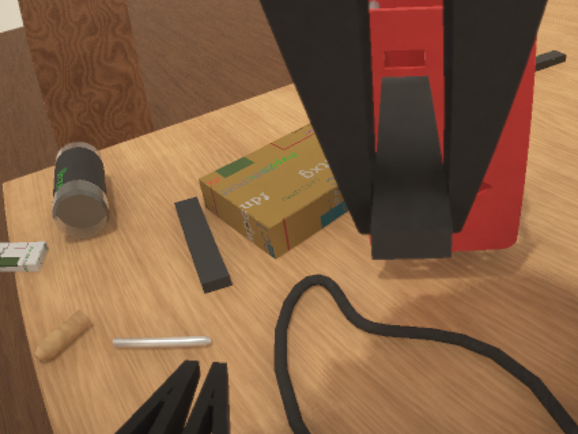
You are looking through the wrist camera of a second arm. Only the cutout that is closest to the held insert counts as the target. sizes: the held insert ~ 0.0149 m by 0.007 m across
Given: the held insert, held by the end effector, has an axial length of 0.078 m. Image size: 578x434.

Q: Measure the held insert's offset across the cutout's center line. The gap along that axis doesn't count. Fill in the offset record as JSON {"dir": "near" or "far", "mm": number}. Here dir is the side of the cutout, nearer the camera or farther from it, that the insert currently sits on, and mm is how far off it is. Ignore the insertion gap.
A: {"dir": "near", "mm": 1.2}
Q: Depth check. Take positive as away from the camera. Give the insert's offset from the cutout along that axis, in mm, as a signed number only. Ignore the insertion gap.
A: -1.2
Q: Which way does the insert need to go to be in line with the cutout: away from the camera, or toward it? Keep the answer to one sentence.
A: It needs to go away from the camera.
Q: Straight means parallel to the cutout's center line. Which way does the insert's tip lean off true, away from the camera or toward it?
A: Away
